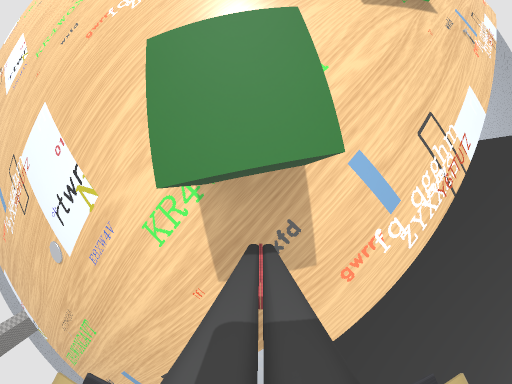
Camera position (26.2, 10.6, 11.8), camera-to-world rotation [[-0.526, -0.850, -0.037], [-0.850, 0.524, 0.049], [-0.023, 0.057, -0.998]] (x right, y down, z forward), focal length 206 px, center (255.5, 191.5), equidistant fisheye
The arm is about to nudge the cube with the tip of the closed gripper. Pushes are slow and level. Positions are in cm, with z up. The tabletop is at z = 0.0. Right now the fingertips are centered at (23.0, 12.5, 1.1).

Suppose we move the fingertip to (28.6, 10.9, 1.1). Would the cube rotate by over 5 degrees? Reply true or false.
true

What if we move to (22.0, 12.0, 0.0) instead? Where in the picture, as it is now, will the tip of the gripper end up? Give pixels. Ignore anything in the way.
(277, 253)
